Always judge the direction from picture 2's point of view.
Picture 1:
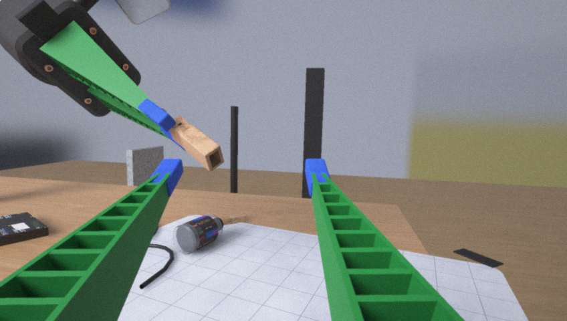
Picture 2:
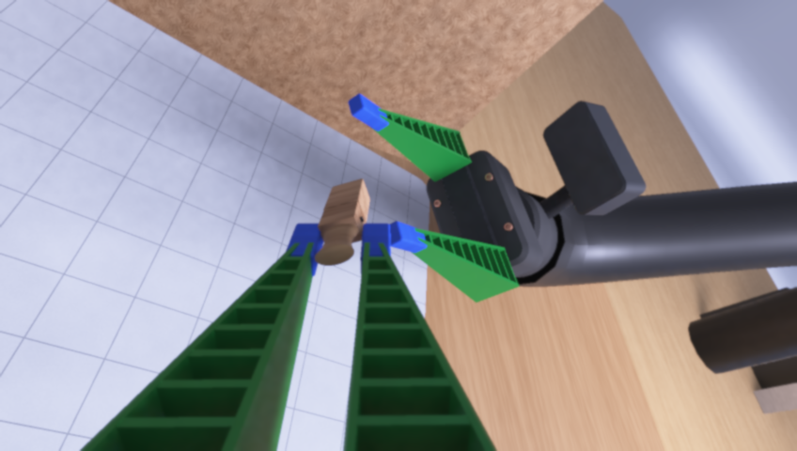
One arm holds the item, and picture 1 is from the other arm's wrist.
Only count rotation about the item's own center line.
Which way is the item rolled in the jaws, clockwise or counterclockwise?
Counterclockwise
